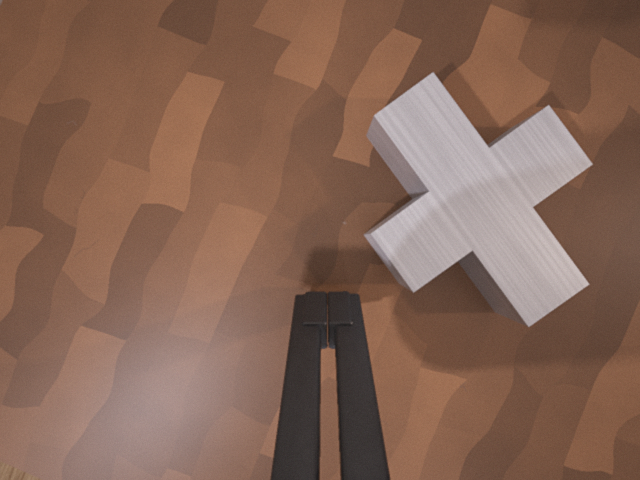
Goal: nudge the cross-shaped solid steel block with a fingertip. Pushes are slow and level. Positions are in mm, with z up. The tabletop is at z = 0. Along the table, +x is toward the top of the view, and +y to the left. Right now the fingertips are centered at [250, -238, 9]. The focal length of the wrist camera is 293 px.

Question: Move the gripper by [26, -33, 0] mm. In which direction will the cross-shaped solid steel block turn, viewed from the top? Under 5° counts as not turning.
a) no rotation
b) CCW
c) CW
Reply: a
